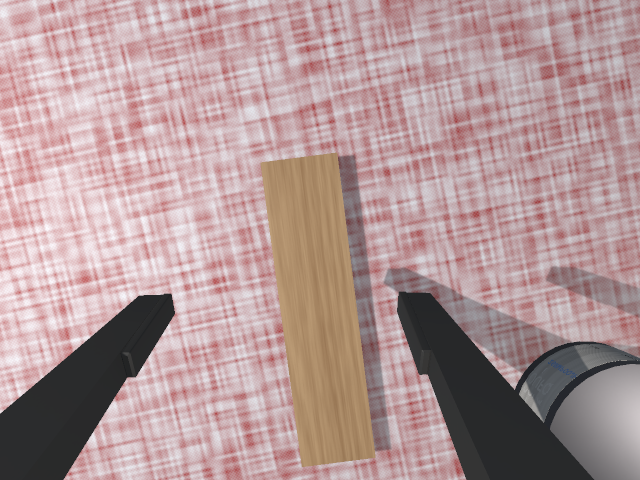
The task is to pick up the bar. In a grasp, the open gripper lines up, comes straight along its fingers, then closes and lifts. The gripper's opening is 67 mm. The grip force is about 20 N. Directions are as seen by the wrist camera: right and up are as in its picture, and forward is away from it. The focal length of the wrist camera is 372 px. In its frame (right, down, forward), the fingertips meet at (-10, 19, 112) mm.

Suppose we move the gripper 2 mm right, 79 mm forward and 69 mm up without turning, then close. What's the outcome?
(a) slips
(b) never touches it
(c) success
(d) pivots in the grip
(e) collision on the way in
b

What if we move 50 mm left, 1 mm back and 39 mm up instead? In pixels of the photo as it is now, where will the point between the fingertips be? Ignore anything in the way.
(118, 172)

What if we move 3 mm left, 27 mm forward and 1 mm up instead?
(284, 286)

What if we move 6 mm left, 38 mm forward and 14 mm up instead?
(280, 252)

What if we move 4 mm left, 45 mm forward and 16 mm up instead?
(285, 245)

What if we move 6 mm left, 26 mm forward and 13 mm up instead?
(276, 254)

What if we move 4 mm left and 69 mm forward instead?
(290, 278)

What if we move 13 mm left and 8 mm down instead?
(241, 327)

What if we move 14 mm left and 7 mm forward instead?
(242, 298)
